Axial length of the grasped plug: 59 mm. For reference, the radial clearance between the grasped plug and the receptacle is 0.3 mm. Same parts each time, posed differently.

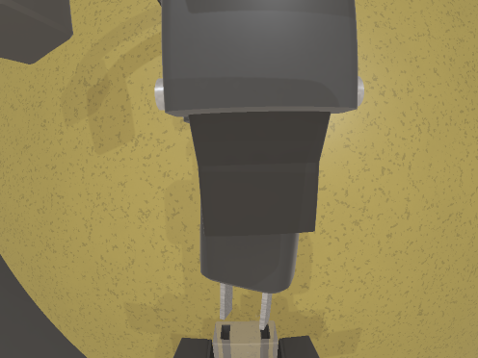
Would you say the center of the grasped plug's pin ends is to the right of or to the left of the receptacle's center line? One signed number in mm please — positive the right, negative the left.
-0.1

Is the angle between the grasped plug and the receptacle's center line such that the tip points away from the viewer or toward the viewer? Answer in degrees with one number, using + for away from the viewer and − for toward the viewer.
0.0
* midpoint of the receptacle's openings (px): (245, 331)
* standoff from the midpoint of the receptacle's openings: 5.2 mm

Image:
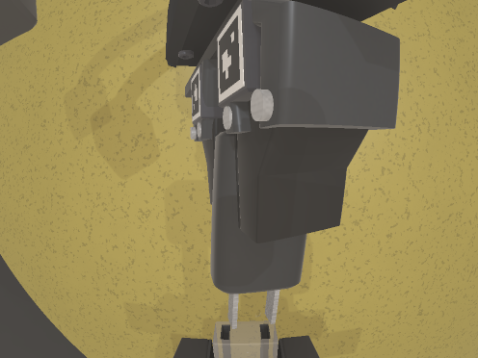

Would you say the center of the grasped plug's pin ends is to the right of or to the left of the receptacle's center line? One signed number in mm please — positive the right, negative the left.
+2.0

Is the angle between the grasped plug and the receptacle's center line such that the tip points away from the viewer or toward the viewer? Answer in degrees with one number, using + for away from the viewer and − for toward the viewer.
-0.2
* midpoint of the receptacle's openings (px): (245, 331)
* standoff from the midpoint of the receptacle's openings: 2.6 mm

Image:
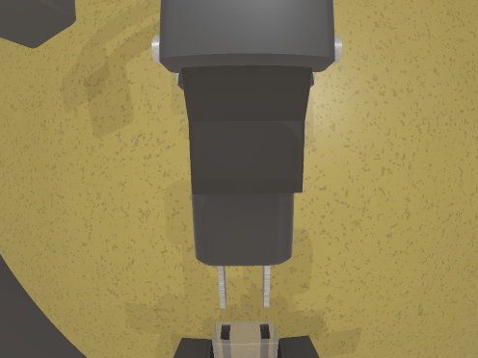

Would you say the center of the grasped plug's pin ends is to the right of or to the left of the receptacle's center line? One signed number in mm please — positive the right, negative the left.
0.0

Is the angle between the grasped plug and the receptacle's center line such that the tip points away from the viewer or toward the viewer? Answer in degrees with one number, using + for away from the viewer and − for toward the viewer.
0.0
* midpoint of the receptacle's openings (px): (245, 331)
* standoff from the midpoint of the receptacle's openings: 12.0 mm

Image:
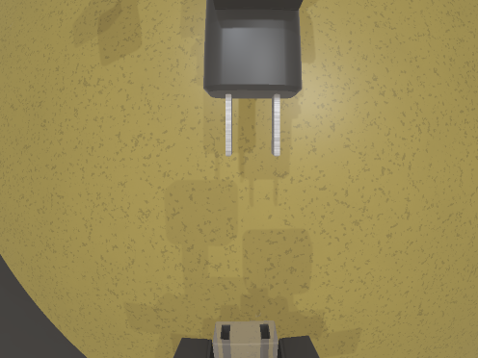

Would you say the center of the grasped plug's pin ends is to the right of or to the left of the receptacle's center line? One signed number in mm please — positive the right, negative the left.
+2.6

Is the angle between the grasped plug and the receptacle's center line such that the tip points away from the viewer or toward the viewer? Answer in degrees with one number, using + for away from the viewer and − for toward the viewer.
+2.7
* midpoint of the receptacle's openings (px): (245, 331)
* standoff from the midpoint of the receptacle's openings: 55.8 mm

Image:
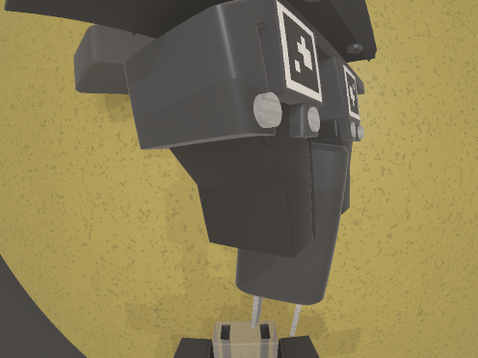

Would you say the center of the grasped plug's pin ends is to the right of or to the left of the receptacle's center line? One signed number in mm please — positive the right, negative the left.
+9.3

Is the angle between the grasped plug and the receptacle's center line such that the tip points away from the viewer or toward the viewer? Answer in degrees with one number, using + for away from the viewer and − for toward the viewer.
+2.4
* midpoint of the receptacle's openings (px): (245, 331)
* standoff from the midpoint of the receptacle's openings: 0.8 mm

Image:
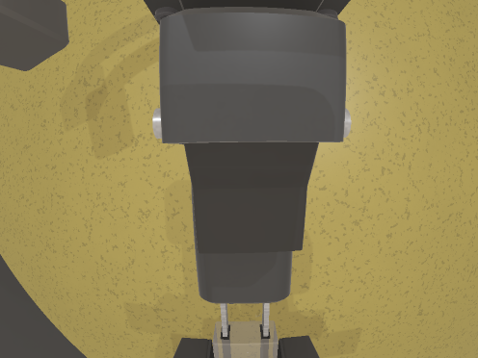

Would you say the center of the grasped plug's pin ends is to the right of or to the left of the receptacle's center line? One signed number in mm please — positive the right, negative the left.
+0.1

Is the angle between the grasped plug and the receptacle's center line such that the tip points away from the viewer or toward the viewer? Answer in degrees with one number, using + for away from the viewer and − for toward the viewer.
0.0
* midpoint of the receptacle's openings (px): (245, 331)
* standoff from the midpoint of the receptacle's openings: 0.2 mm

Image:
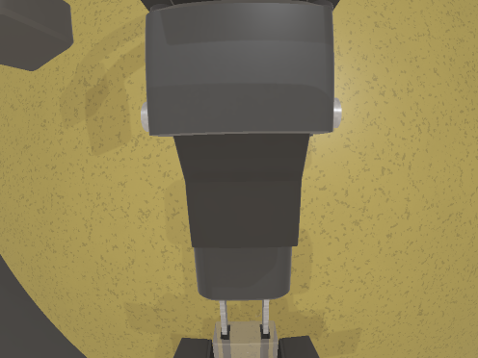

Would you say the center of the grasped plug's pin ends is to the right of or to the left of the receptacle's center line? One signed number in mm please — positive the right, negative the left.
0.0

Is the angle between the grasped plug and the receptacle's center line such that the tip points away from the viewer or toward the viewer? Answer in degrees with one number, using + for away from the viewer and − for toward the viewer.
+0.1
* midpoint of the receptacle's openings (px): (245, 331)
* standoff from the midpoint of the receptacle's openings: 1.5 mm
